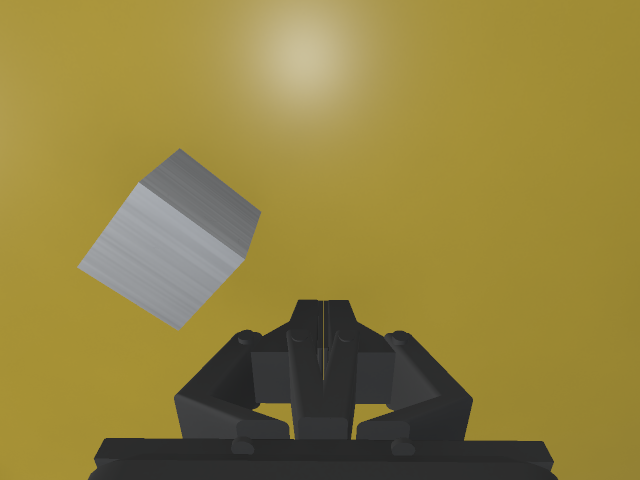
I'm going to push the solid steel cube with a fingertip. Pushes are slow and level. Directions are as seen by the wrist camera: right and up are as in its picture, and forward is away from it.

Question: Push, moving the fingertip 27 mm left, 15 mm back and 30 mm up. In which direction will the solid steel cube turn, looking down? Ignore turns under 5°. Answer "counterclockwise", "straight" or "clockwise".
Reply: counterclockwise

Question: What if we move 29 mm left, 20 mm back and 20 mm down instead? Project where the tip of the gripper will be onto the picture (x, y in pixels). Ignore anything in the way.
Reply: (225, 406)

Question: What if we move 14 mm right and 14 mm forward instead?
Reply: (360, 316)

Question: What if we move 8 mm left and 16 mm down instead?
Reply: (300, 370)

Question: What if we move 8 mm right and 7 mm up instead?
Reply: (347, 302)
